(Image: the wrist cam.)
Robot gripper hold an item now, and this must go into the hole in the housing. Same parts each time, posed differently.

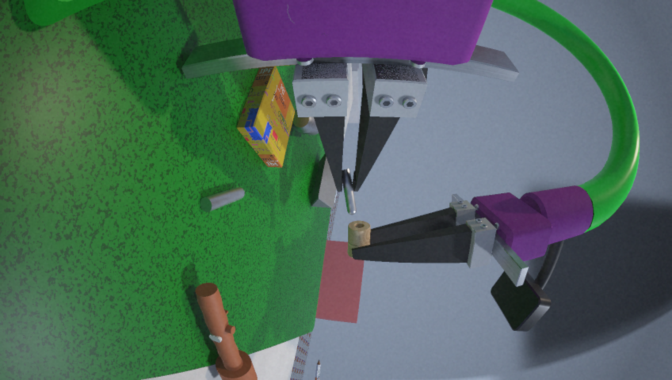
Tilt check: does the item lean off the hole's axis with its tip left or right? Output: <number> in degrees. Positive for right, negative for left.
10

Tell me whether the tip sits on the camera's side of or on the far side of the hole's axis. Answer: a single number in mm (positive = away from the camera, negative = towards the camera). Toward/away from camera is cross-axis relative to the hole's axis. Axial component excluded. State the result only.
-7.3

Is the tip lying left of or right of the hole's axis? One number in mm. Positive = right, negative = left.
-4.7

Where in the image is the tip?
(352, 214)

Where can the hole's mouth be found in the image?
(359, 225)

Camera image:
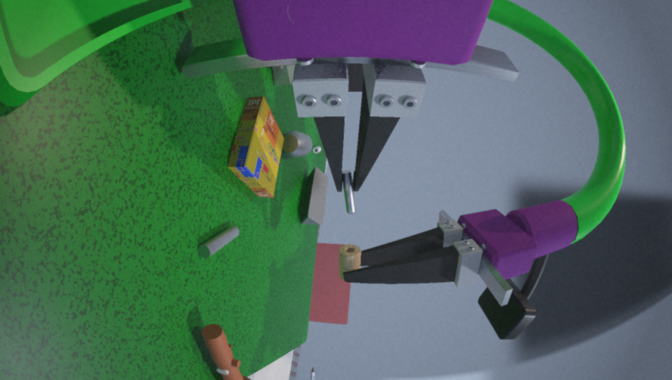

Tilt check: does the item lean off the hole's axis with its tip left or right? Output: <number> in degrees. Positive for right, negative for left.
7

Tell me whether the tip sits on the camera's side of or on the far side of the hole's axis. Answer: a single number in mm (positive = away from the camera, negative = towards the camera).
1.1

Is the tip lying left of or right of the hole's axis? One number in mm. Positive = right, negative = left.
0.7

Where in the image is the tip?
(351, 213)

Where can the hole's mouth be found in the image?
(349, 249)

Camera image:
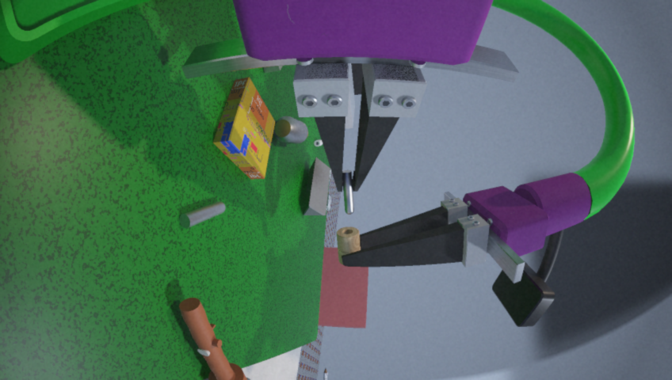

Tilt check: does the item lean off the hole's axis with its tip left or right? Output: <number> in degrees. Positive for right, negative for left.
0

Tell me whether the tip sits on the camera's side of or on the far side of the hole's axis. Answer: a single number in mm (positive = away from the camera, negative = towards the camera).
1.5

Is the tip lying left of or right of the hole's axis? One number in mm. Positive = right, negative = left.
2.2

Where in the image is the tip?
(349, 214)

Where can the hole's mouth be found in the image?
(347, 231)

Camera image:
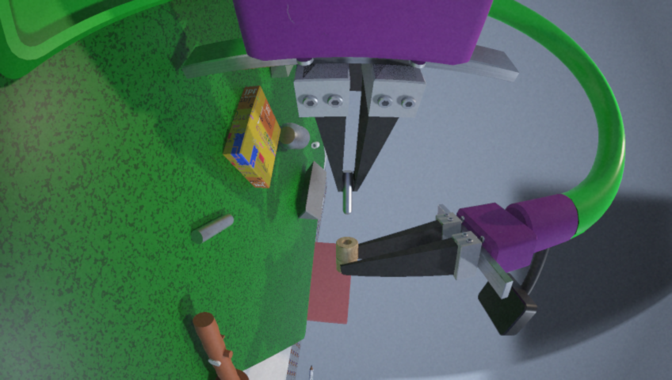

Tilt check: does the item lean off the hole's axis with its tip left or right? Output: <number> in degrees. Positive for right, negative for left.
0

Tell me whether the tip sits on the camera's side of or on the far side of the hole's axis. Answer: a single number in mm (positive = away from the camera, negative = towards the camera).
-0.1

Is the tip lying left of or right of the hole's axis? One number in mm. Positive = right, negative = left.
0.1

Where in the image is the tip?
(347, 214)

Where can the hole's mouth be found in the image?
(347, 241)

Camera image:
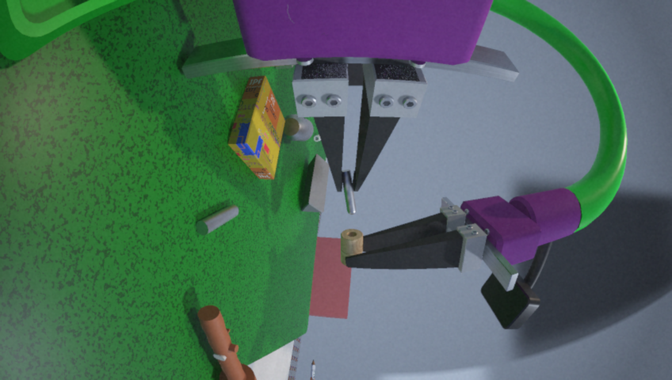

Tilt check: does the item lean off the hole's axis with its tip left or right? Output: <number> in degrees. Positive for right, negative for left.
9

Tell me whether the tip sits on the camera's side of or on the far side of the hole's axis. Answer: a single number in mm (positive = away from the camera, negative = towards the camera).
-2.8

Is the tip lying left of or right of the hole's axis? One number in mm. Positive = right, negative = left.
0.1

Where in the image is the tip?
(352, 214)

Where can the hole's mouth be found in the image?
(351, 234)

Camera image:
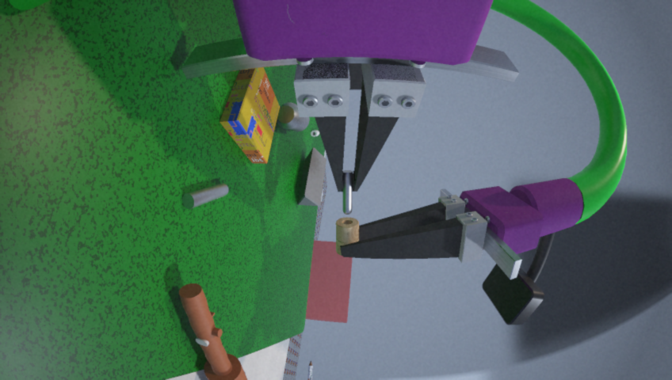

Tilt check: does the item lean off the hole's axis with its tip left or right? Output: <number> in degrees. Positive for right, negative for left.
0

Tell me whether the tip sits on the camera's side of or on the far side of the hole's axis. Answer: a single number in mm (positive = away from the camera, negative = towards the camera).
0.0

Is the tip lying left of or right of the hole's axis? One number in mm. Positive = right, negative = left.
0.0

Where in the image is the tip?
(347, 214)

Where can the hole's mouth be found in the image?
(347, 221)

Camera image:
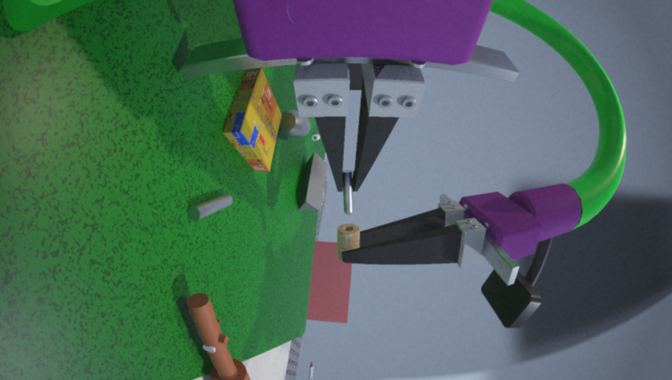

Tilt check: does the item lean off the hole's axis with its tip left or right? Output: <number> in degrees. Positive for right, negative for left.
2

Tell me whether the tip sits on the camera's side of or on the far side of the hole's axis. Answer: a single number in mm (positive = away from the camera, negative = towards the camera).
-1.3

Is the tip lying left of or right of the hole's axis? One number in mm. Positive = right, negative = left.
0.1

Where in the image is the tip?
(348, 214)

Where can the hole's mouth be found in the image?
(348, 228)

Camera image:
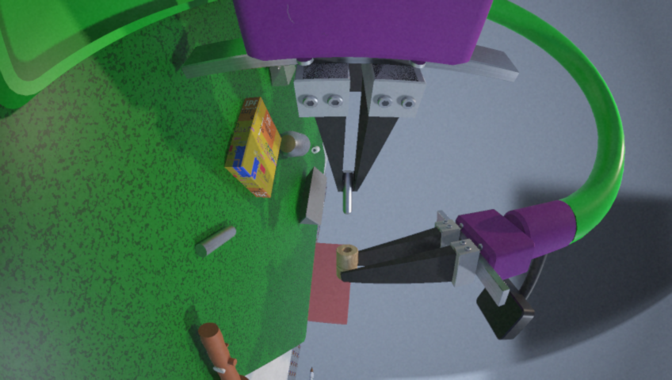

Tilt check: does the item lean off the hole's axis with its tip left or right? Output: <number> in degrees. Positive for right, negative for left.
0

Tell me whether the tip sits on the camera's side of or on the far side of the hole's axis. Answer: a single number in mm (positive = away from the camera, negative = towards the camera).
0.2

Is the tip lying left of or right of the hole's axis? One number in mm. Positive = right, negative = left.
0.0

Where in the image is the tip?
(347, 214)

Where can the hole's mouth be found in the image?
(347, 249)
